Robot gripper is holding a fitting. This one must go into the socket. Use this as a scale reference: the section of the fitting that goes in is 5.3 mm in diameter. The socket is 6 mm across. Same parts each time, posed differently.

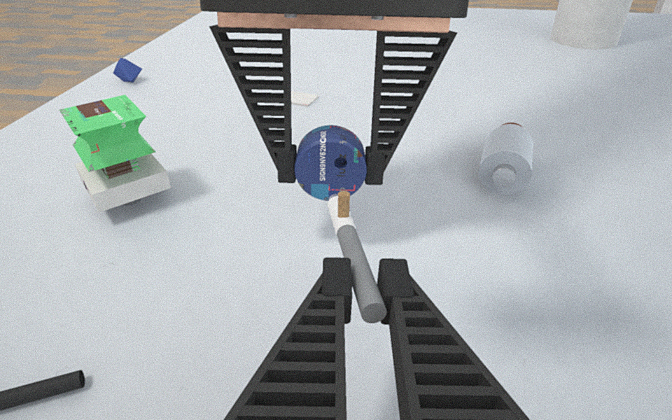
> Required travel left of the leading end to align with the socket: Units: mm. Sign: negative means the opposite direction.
-2.7

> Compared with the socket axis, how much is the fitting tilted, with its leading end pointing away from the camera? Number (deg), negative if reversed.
+7
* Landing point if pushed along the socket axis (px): (335, 168)

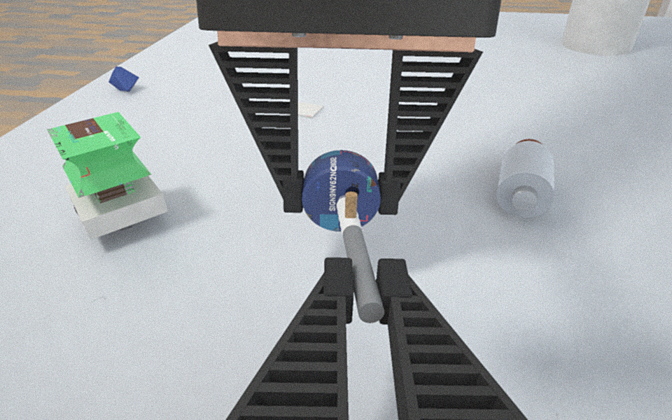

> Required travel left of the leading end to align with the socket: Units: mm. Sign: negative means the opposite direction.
-3.5

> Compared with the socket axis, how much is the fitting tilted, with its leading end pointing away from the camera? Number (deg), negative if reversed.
+8
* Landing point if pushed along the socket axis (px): (344, 196)
